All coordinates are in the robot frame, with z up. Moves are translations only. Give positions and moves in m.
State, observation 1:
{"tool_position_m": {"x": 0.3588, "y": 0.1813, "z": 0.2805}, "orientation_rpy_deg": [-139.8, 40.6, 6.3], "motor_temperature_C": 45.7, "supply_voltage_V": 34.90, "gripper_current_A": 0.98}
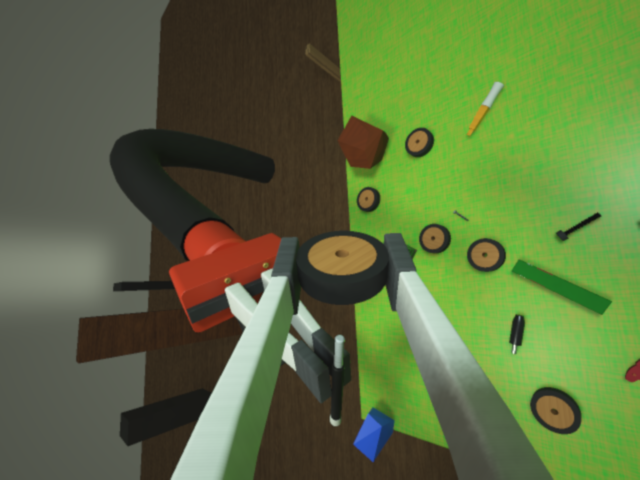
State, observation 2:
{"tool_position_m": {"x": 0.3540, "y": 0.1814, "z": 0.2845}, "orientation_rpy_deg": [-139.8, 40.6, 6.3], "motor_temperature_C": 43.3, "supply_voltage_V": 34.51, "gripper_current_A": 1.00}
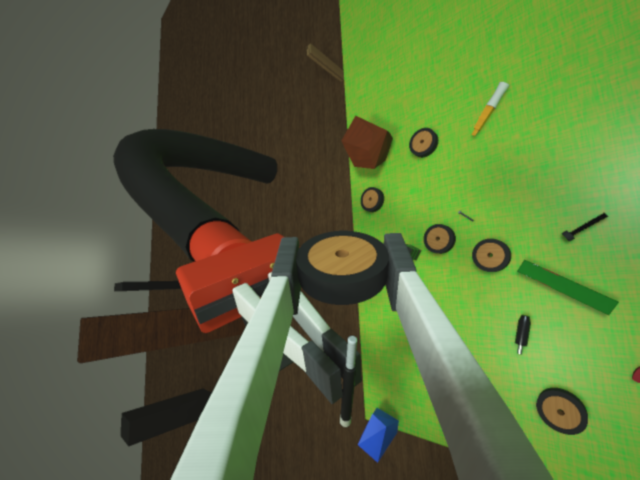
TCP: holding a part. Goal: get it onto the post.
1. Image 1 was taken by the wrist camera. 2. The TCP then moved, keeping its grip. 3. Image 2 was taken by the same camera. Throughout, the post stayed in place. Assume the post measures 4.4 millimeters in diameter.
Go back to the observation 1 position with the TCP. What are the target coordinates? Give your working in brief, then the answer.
Now at {"x": 0.3540, "y": 0.1814, "z": 0.2845}
Move by {"x": 0.0048, "y": -0.0001, "z": -0.0040}
x: 0.3540 + 0.0048 = 0.3588
y: 0.1814 - 0.0001 = 0.1813
z: 0.2845 - 0.0040 = 0.2805
Final answer: {"x": 0.3588, "y": 0.1813, "z": 0.2805}
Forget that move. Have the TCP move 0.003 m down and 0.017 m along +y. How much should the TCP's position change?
{"x": 0.0000, "y": 0.0170, "z": -0.0030}
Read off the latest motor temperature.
43.3 C
